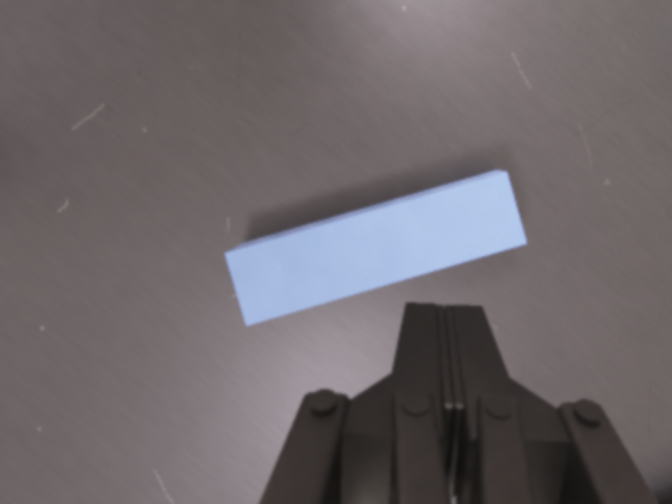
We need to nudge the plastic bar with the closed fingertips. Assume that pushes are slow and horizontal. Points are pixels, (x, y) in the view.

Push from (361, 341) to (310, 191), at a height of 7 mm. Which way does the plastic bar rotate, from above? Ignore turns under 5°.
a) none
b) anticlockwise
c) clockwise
c
